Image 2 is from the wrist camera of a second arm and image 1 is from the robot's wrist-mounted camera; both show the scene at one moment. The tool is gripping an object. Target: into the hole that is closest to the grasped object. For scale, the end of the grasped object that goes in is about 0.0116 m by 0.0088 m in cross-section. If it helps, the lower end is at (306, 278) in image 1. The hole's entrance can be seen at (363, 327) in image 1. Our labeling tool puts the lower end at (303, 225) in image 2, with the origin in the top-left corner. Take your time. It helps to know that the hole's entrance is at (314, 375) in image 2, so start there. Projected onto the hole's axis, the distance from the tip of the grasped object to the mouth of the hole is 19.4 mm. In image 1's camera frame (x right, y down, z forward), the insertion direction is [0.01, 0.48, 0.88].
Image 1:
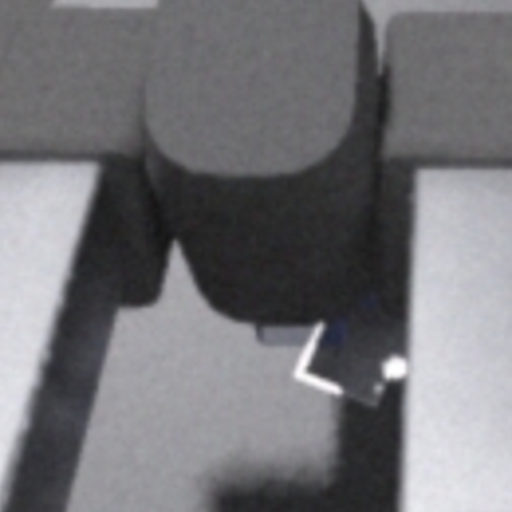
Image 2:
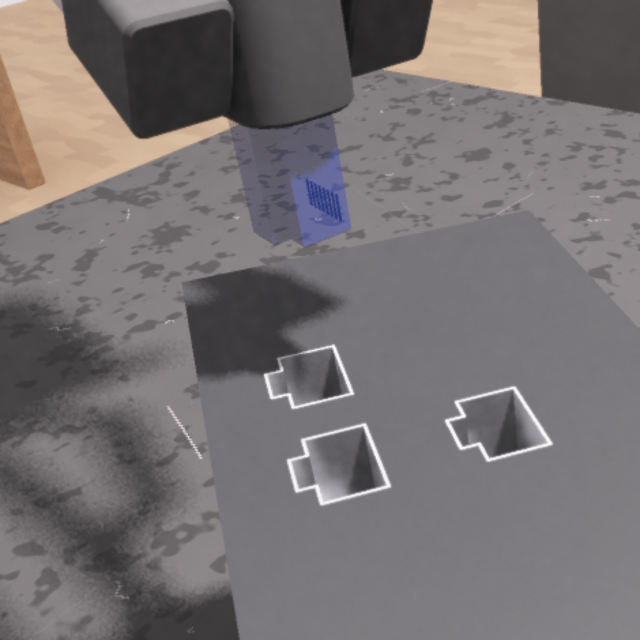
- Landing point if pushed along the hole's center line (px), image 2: (330, 359)
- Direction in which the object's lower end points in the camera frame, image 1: [0.01, 0.48, 0.88]
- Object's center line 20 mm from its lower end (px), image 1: (284, 184)
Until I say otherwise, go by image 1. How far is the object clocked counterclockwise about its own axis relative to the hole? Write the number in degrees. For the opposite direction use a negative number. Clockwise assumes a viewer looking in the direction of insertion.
21
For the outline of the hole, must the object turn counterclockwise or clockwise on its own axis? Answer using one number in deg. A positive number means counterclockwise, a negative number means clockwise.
-21
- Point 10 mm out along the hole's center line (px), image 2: (300, 309)
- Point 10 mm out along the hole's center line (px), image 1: (358, 292)
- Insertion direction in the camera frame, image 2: [0.07, 0.81, 0.59]
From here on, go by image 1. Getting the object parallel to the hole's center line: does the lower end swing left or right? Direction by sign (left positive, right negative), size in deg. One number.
0
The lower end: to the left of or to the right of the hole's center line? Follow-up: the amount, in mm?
4.0 mm left
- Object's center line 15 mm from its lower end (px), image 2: (279, 103)
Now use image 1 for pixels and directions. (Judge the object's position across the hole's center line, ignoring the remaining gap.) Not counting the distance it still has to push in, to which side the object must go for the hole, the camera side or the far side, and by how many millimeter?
To the far side, 1.1 mm.
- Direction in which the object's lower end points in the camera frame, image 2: [0.07, 0.81, 0.59]
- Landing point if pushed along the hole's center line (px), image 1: (323, 347)
